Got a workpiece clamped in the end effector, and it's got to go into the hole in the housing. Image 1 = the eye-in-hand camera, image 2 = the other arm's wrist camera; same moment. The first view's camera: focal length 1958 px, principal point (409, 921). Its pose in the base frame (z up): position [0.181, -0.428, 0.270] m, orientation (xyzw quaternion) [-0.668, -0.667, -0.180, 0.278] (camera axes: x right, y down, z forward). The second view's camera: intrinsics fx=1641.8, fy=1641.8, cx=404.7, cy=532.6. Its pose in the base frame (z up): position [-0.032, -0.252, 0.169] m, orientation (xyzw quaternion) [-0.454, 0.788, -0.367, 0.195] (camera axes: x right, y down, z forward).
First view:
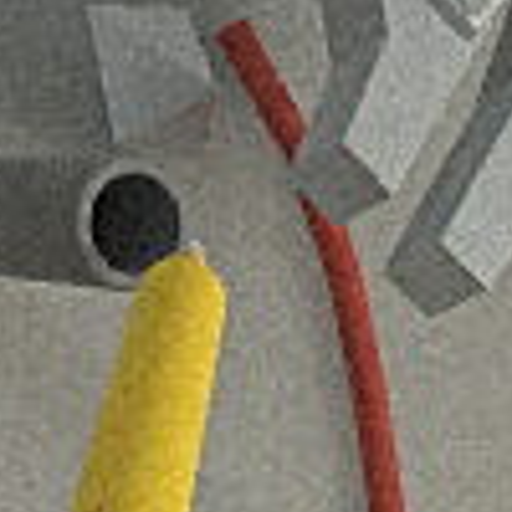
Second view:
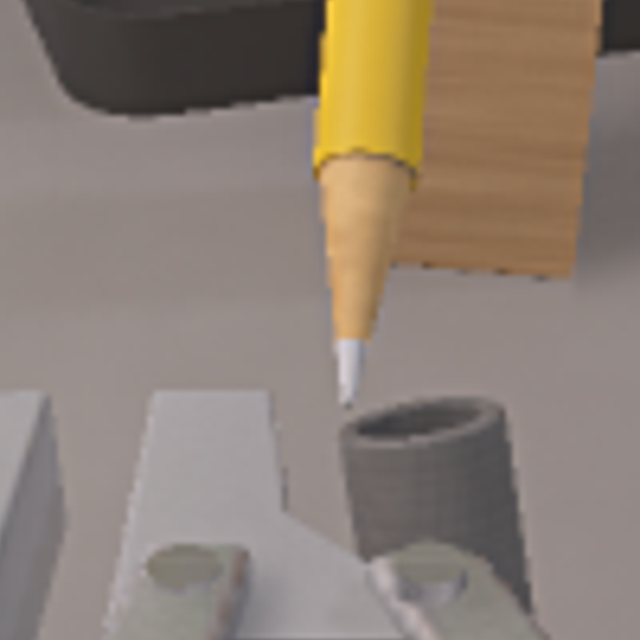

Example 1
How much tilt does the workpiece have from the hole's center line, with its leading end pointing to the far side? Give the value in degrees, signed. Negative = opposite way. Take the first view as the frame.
30

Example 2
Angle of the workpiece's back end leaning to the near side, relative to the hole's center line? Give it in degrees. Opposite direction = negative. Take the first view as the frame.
30
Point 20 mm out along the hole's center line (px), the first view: (212, 228)
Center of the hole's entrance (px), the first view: (136, 224)

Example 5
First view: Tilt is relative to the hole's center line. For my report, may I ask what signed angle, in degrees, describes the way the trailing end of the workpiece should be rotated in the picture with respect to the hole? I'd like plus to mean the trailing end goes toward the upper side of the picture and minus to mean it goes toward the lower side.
+16°
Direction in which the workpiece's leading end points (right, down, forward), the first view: [-0.02, -0.57, 0.82]

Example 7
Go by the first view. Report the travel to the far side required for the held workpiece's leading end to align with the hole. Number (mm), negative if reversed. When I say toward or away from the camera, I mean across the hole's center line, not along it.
-6

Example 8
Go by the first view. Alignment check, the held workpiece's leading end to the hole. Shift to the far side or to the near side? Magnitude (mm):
Near side, 6 mm
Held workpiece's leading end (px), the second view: (348, 403)
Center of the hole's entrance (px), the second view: (420, 418)
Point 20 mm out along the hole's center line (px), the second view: (385, 194)

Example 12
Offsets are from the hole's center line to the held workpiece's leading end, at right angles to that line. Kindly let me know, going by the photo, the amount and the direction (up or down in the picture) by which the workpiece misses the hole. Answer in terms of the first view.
Down, 2 mm

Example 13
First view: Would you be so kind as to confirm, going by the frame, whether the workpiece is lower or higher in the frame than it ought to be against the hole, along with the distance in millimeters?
Lower, 2 mm
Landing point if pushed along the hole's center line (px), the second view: (353, 435)
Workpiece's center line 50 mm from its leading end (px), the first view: (159, 391)
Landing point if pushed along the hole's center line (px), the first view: (184, 244)
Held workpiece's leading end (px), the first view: (194, 245)

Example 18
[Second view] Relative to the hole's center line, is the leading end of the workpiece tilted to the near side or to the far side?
Near side
